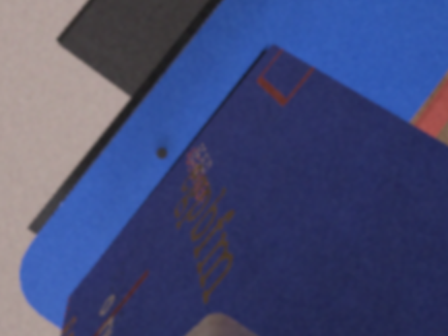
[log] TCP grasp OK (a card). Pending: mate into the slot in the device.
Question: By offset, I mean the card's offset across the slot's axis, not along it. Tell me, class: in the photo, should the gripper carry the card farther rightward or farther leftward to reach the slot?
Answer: It should carry it farther rightward.
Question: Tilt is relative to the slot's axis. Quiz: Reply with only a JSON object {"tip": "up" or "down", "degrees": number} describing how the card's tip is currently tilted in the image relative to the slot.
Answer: {"tip": "up", "degrees": 8}
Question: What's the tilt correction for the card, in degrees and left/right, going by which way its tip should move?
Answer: 2° right
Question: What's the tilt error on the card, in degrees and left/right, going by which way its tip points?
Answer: 2° left
